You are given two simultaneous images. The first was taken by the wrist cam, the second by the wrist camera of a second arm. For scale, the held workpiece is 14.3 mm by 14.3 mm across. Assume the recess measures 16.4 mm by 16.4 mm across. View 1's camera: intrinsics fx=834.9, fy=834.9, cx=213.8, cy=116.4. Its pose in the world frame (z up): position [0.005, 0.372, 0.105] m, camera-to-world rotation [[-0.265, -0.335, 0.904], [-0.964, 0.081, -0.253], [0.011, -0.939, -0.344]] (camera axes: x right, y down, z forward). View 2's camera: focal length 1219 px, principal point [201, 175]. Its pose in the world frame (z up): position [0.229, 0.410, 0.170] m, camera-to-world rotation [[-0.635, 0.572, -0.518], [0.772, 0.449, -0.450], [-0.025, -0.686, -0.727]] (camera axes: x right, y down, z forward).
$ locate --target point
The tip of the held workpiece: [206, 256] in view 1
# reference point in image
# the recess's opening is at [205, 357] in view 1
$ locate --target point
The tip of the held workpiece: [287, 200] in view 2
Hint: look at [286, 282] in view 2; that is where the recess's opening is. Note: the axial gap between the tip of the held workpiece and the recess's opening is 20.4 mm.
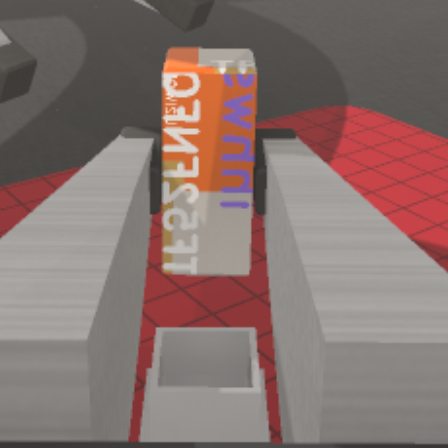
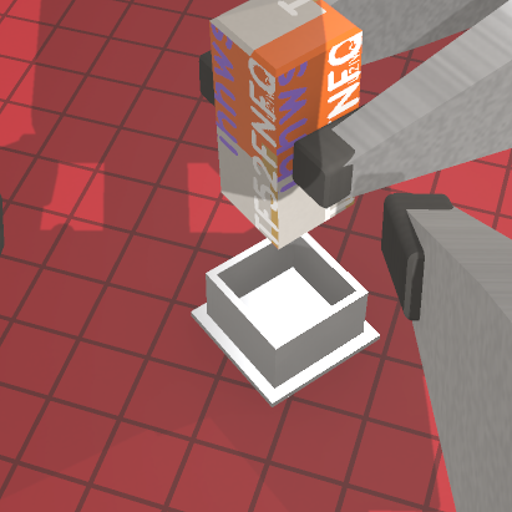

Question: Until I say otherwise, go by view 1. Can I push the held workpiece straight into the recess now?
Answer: Yes. It's lined up and straight, so slide it straight in.
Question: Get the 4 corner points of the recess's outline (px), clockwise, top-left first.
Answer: [162, 330], [248, 331], [252, 387], [157, 386]
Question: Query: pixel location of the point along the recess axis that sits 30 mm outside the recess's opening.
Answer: [206, 207]
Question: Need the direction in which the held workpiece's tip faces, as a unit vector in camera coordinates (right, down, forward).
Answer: [-0.02, 0.95, 0.31]
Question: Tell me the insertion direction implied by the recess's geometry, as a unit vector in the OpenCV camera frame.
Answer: [-0.01, 0.94, 0.34]
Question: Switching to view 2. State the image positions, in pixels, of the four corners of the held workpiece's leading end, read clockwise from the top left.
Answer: [227, 195], [294, 157], [347, 206], [279, 247]
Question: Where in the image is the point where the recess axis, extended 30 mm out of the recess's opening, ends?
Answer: [291, 155]
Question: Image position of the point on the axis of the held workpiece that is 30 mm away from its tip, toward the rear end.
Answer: [285, 52]
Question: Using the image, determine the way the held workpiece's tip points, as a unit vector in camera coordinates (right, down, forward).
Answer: [0.06, 0.68, 0.73]
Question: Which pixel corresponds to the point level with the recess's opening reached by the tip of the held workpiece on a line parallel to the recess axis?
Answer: [283, 284]
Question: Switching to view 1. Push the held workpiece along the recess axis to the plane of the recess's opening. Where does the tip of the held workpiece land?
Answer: [205, 356]
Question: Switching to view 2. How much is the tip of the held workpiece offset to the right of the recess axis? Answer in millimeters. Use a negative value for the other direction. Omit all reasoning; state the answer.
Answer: -0.4
